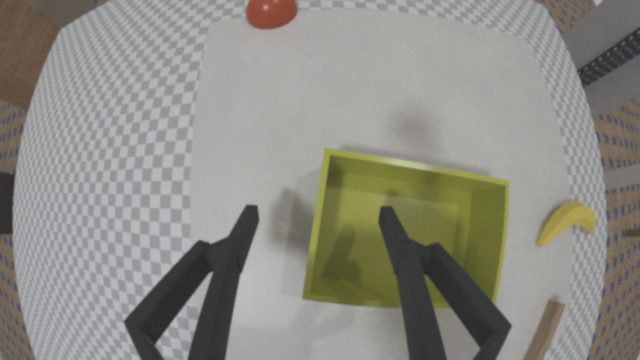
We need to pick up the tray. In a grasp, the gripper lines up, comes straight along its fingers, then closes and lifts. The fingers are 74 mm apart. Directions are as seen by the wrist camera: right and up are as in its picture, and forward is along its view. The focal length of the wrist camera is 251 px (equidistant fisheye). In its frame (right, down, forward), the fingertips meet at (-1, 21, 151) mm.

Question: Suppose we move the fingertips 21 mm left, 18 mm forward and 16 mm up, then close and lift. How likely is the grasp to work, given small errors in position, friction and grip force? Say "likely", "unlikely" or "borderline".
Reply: likely

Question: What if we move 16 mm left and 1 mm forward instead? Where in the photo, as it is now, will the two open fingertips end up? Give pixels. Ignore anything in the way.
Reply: (235, 212) and (353, 215)

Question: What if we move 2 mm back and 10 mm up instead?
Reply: (257, 196) and (380, 198)

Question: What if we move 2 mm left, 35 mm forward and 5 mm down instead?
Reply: (266, 213) and (365, 214)

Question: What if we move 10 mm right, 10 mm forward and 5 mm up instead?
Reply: (276, 203) and (390, 204)

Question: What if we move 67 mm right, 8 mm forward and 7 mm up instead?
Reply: (365, 201) and (464, 200)

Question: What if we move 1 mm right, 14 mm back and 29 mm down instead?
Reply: (256, 264) and (384, 265)

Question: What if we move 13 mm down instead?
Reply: (259, 233) and (378, 235)
